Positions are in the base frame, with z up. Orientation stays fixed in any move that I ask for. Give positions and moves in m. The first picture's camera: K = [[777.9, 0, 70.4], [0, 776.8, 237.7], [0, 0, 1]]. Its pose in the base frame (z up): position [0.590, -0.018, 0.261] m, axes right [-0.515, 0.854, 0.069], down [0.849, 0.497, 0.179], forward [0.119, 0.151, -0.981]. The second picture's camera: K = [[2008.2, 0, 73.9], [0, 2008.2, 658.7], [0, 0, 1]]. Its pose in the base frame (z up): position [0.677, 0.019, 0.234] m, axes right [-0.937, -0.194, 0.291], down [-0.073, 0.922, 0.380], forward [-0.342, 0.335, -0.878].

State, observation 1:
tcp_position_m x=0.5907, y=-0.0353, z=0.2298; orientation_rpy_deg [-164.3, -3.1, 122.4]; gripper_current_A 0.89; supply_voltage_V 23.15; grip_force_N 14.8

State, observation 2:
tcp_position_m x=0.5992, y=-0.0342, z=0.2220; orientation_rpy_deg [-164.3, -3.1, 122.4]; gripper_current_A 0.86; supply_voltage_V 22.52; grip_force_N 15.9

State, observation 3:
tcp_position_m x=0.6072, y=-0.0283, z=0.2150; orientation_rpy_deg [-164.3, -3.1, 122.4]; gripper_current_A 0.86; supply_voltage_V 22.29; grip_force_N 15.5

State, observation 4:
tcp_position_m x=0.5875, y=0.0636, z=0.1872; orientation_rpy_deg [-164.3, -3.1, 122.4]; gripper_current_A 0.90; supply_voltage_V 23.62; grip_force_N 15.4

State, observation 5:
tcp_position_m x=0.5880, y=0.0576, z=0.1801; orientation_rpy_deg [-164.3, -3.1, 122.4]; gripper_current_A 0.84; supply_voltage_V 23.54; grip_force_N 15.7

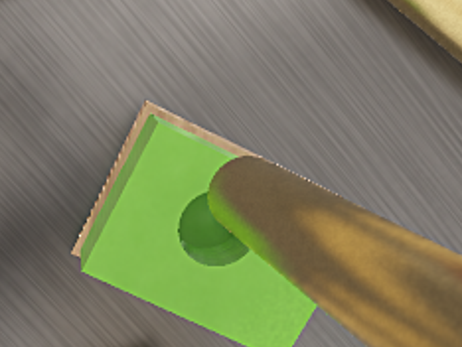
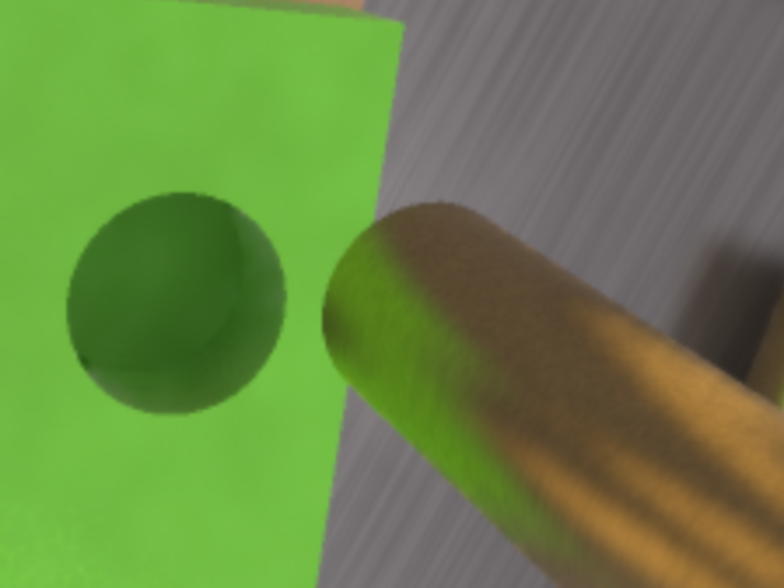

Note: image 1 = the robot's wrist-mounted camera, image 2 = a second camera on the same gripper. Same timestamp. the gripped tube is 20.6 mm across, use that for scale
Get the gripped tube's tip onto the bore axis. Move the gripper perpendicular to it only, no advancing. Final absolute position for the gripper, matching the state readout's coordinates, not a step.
x=0.6037, y=0.0671, z=0.1781
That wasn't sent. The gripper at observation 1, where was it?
x=0.5907, y=-0.0353, z=0.2298
